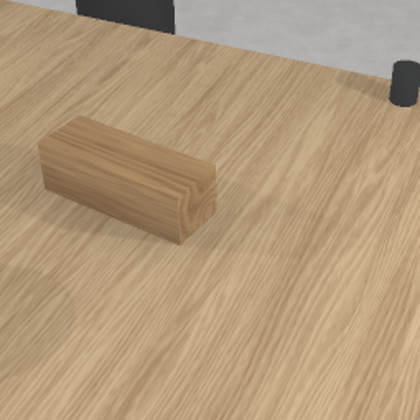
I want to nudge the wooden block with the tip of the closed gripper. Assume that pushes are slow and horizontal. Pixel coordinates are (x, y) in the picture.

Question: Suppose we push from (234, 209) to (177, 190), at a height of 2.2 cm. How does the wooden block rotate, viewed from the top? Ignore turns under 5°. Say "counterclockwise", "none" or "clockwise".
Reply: none
